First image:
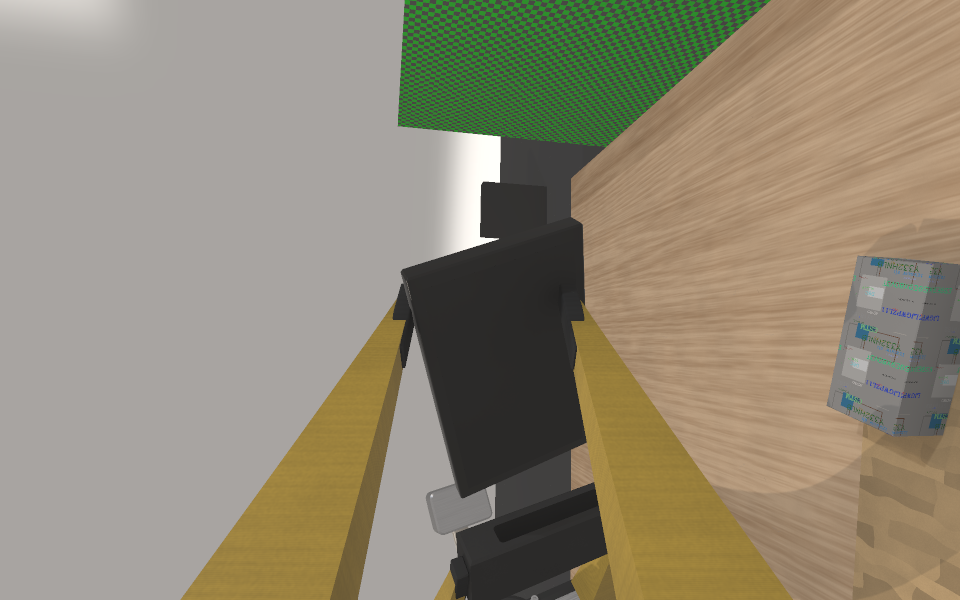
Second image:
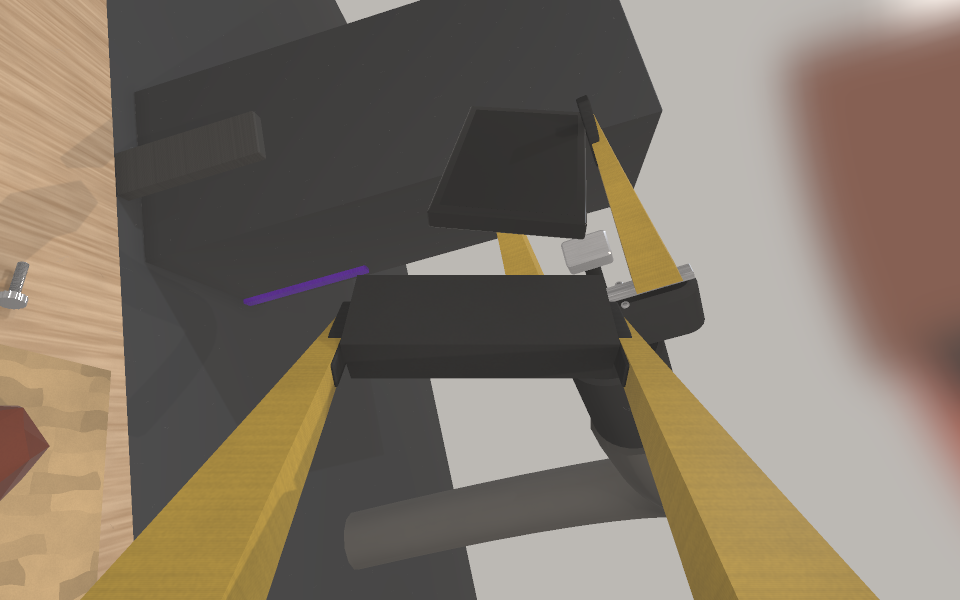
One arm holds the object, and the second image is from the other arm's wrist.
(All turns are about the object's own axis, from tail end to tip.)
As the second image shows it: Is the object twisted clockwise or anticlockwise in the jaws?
Clockwise

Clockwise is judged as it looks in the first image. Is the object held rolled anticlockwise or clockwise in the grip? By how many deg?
23.6° anticlockwise
